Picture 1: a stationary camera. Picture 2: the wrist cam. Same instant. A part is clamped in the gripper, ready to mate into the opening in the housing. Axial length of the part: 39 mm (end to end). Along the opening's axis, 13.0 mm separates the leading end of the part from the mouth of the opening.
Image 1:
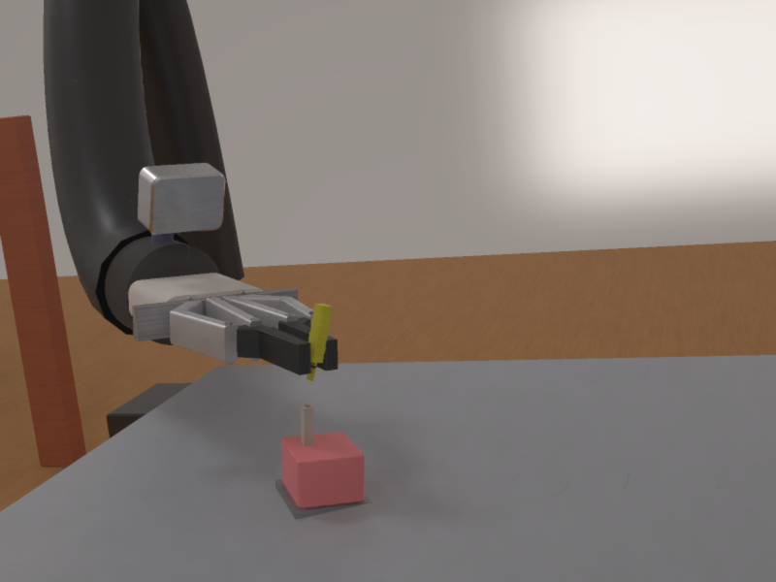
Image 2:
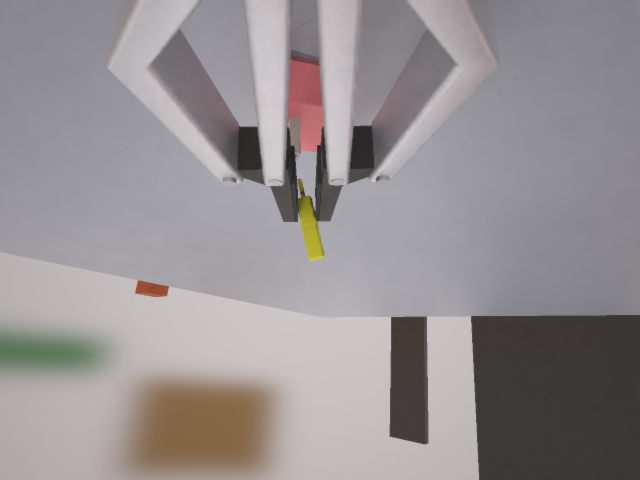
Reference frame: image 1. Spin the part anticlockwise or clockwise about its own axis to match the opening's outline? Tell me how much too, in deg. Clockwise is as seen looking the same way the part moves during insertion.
Unclear from this view: somewhere between 41 degrees clockwise and 1 degree anticlockwise. I'd look again from closer, or from another side.

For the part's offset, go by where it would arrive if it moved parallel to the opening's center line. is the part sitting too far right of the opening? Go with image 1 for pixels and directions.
yes

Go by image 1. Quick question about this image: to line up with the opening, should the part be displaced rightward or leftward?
It should be displaced leftward.

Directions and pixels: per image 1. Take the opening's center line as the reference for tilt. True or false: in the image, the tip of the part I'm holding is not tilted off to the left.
False

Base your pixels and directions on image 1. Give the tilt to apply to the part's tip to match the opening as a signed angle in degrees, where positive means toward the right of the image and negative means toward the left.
+11°

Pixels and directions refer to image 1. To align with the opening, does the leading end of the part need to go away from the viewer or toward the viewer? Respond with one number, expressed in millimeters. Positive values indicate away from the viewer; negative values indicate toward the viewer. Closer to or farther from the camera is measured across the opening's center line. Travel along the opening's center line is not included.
-1.8

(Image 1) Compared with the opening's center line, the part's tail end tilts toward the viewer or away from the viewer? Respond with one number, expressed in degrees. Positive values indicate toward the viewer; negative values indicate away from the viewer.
-3
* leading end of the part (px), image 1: [310, 380]
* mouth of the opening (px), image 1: [307, 406]
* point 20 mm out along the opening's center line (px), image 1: [306, 367]
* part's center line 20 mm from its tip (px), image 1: [317, 341]
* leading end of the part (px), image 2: [299, 180]
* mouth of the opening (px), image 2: [294, 156]
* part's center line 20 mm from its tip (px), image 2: [308, 219]
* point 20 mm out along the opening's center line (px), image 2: [294, 194]
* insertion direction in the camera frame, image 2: [-0.02, -0.96, 0.26]
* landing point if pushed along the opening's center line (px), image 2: [299, 155]
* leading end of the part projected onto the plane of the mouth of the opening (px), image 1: [310, 405]
